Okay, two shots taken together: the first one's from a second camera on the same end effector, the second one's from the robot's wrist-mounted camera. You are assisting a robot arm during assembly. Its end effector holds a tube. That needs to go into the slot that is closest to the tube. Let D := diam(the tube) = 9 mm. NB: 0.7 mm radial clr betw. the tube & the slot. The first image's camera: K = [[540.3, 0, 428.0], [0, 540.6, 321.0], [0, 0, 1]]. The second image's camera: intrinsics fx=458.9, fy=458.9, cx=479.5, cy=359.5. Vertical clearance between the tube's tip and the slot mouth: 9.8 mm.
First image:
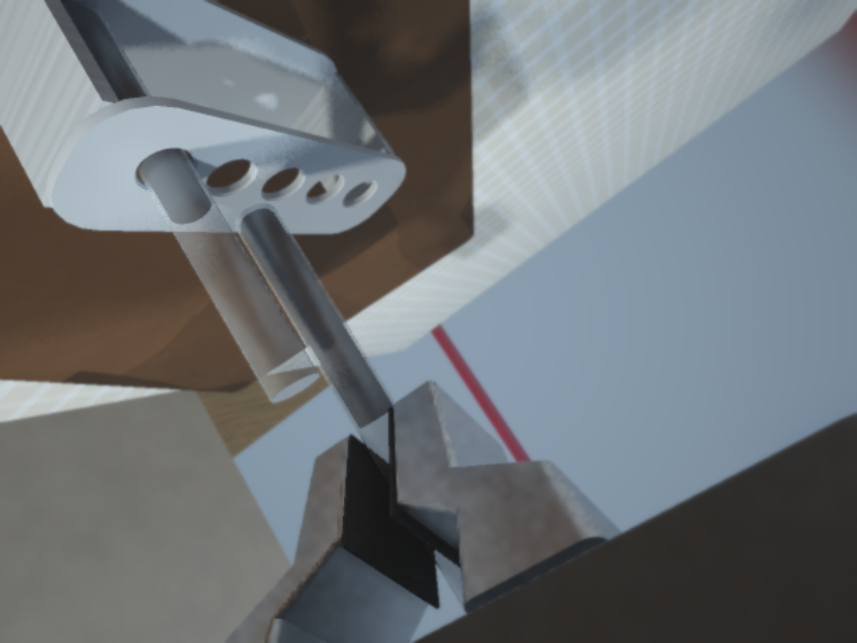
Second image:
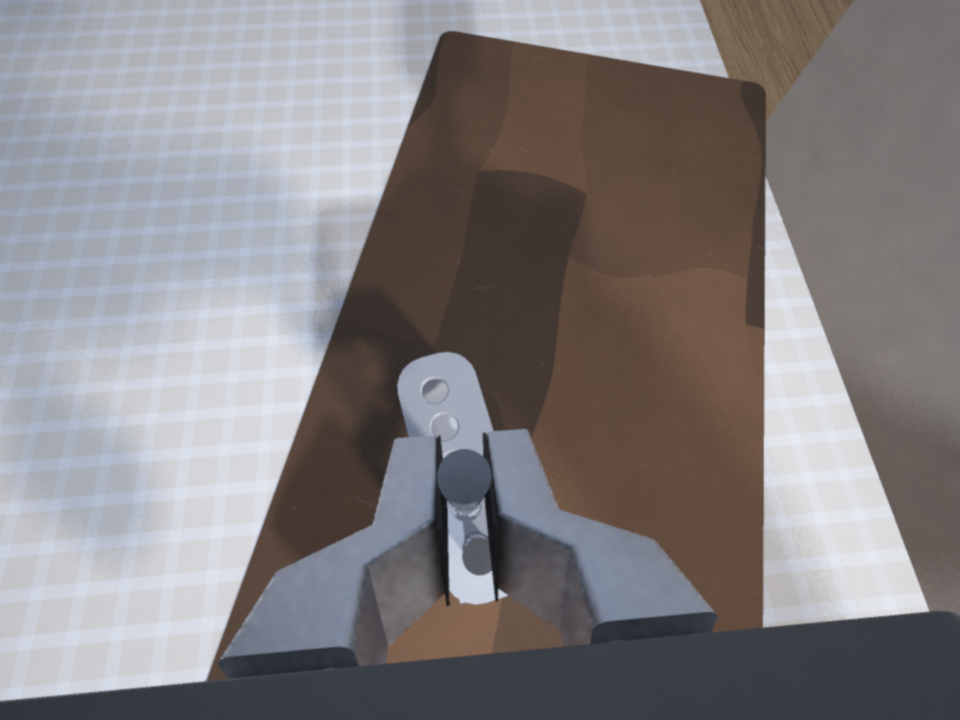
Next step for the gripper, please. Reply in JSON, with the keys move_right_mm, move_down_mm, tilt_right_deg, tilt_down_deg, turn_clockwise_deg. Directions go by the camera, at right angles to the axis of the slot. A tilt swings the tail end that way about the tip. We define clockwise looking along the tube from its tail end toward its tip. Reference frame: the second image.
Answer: {"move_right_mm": -0.2, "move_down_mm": 0.1, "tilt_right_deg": 0, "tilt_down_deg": 0, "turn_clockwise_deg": 0}

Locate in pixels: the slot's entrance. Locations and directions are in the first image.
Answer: (232, 178)

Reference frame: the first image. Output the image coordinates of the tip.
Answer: (254, 216)

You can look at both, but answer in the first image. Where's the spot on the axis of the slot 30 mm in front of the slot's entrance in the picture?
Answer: (304, 295)

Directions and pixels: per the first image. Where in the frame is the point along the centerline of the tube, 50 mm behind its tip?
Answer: (381, 425)

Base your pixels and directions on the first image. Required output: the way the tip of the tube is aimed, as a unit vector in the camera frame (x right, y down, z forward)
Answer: [-0.54, -0.83, 0.17]

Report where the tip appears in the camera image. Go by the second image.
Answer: (466, 503)

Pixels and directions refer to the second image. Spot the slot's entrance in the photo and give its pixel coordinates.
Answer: (465, 505)

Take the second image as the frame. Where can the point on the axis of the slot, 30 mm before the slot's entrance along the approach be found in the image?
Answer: (464, 500)

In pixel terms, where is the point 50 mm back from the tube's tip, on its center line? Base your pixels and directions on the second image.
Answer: (465, 492)

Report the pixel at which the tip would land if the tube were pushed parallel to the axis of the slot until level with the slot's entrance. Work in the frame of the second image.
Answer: (466, 505)

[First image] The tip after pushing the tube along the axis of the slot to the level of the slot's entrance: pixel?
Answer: (231, 179)

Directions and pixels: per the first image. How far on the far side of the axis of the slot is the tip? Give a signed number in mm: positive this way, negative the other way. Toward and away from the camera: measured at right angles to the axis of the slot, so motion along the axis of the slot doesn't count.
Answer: 0
